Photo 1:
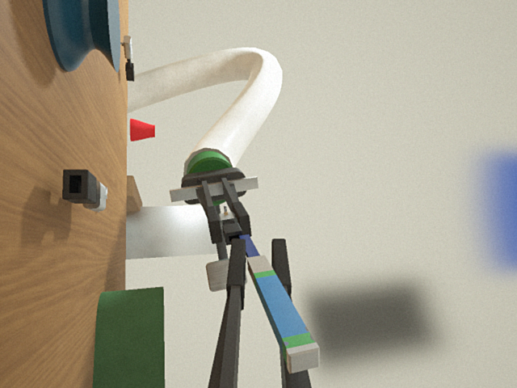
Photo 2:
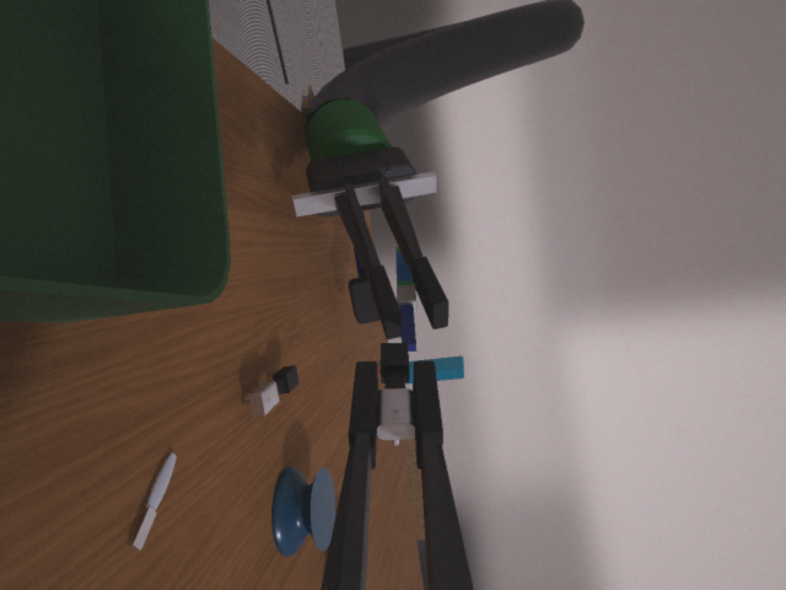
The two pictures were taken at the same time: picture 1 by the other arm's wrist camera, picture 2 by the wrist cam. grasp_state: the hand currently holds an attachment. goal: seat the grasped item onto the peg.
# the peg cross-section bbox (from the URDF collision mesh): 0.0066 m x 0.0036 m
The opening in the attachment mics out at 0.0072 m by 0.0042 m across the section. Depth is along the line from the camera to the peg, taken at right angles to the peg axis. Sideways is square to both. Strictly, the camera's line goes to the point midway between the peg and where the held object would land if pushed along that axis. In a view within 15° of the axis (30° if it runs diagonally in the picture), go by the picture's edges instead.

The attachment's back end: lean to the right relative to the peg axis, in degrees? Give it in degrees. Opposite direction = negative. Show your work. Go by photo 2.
Leading end at (394, 351)
50 mm back along its center line: (396, 430)
If it were straight, that would be at (394, 432)
The difference has a component of 1.4 px to the right
At about 2.88 px/mm, that's 1.4 / 2.88 = 0.5 mm
Its back end leans asin(0.5 / 50) = 1° that way, so its leading end points to the left
Final answer: 1
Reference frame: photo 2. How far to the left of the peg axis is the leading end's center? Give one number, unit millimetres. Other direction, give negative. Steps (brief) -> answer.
Leading end at (394, 351), peg at (409, 348)
Gap along the axis ≈ 1.8 mm
Pushed straight on, it lands at (394, 348)
Its miss has a component of 14.7 px to the left
Scale that way ≈ 2.26 px/mm
Offset = 14.7 / 2.26 = 6.5 mm
Final answer: 6.5
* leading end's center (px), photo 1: (234, 238)
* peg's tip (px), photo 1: (244, 237)
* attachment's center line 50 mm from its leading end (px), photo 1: (226, 216)
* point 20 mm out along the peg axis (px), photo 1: (239, 227)
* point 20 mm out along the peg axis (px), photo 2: (410, 375)
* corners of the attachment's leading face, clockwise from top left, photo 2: (380, 342), (407, 342), (407, 359), (381, 359)
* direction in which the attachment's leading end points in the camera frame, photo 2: [-0.01, -0.45, 0.89]
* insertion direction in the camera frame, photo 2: [0.00, -0.46, 0.89]
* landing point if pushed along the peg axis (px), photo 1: (234, 239)
